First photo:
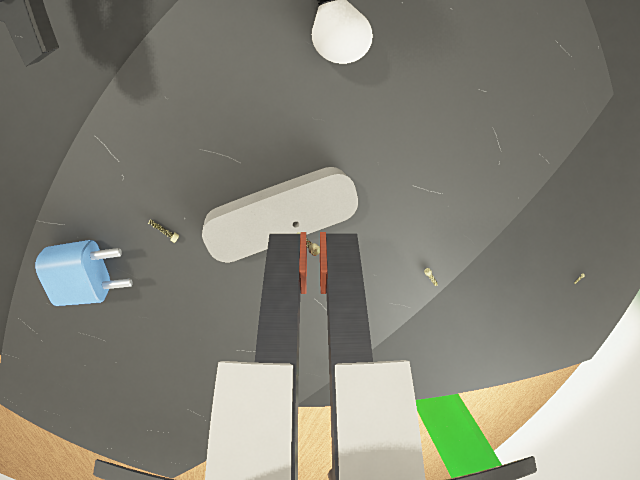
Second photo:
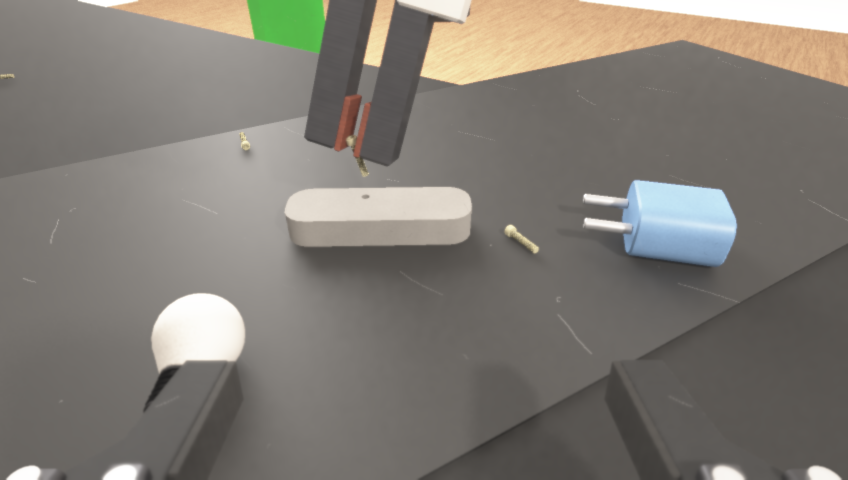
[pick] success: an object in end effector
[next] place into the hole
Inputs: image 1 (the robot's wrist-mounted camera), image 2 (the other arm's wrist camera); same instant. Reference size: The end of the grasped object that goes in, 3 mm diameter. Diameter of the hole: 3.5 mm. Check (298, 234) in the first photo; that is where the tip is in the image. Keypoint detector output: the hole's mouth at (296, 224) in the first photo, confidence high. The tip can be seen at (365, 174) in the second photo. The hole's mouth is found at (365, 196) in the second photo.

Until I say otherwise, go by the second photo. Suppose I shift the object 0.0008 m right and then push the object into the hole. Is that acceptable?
No. That move goes the wrong way. Tilt the object's tail end 15° right and 5° toward the camera, pivoting on its tip. Shift the object 0.0008 m left. Then guide it straight in.
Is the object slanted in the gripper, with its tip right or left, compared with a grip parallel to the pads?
right
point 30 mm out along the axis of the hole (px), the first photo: (308, 256)
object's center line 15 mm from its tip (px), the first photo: (313, 248)
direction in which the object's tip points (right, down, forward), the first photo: [-0.49, -0.40, 0.78]
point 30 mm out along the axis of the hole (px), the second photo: (360, 132)
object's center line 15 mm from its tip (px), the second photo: (353, 142)
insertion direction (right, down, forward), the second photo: [0.00, 0.80, 0.60]
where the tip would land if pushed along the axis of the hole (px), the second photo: (367, 196)
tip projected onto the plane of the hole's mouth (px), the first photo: (294, 224)
